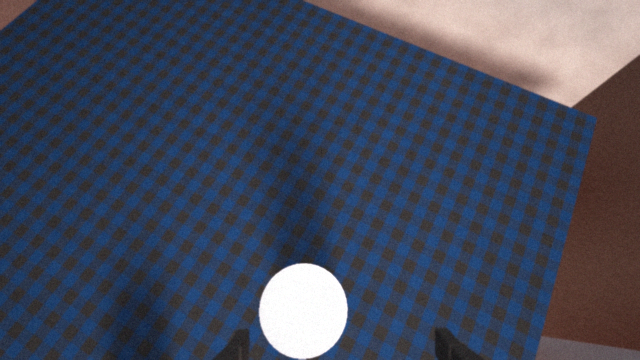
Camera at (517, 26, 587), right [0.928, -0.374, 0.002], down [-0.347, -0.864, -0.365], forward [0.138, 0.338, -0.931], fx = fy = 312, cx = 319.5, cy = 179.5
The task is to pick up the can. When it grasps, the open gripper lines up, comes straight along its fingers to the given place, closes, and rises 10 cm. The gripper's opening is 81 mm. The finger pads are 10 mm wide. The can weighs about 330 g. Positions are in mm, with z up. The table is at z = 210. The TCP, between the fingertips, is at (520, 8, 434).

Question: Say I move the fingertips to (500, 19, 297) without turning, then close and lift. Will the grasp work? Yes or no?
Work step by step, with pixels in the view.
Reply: Open fingertips: (256, 319) and (352, 319)
Their height above the table: 87 mm
Way in: clear.
The fingers overlap it by 39 mm from their tips.
Width at the pads: 64 mm
Once gripped, the pads press on it about 5° from head-on.
Weight: about 330 g
Center of mass: (306, 307)
The pads can hold that.
Answer: Yes
